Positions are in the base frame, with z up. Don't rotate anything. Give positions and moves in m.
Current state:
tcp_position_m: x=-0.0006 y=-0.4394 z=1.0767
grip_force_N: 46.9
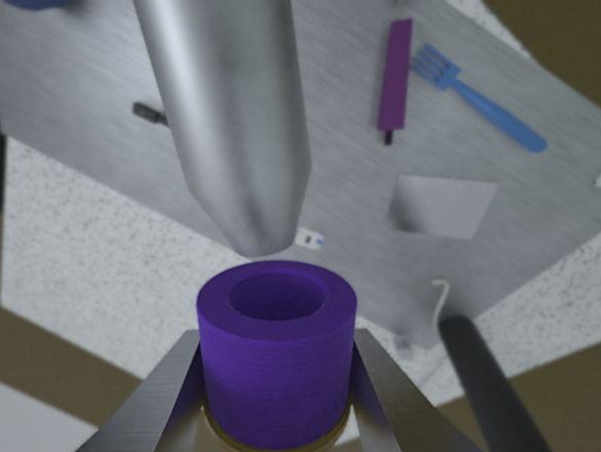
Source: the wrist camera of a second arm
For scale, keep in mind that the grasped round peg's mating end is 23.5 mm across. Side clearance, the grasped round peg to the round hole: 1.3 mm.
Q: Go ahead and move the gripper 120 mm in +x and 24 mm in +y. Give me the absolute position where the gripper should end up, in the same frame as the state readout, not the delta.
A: x=0.1194 y=-0.4154 z=1.0767
